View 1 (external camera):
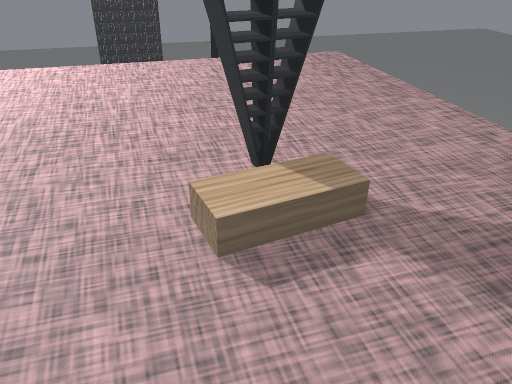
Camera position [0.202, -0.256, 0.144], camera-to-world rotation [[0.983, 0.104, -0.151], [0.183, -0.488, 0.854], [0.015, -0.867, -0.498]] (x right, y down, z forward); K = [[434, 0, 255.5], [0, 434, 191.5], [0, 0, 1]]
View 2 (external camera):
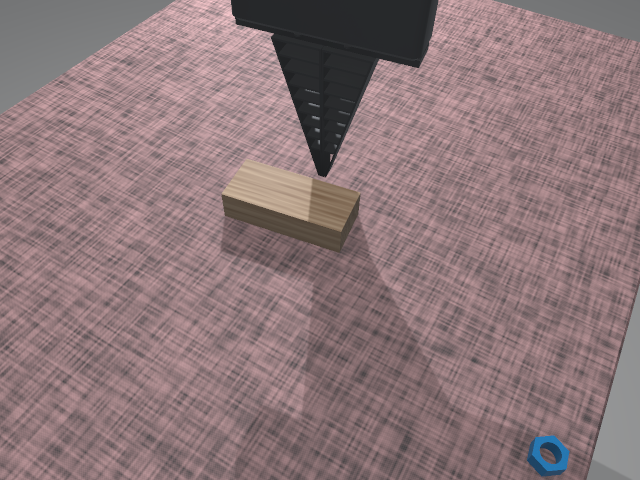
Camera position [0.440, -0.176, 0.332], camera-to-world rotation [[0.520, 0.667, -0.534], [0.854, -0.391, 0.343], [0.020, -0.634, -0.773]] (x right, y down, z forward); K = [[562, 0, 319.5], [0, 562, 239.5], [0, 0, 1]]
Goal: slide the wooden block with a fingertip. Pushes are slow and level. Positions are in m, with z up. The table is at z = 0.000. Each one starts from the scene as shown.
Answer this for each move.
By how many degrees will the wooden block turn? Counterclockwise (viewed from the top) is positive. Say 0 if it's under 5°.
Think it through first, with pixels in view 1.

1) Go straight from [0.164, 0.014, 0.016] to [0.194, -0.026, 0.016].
Center of mass: [279, 198]
Path: [270, 156] to [309, 189]
Looking along the push, its line passes 0.018 m left of the center of mass.
Pushing on the left turns it clockwise.
Answer: -30

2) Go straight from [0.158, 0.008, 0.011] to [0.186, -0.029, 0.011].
Center of mass: [279, 198]
Path: [260, 166] to [294, 197]
Looking along the push, its line passes 0.010 m left of the center of mass.
Pushing on the left turns it clockwise.
Answer: -16

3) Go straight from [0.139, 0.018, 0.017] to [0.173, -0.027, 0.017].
Center of mass: [279, 198]
Path: [236, 150] to [274, 185]
Looking along the push, its line passes 0.001 m left of the center of mass.
That leaves almost no lever to turn it.
Answer: 0

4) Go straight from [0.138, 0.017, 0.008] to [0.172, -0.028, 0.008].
Center of mass: [279, 198]
Path: [234, 162] to [272, 199]
The line of the push goes through the center of mass.
That leaves almost no lever to turn it.
Answer: 0

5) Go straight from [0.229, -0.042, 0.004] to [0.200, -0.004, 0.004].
Center of mass: [279, 198]
Path: [367, 227] to [320, 189]
Looking along the push, its line passes 0.037 m right of the center of mass.
Pushing on the right turns it counterclockwise.
Answer: 36
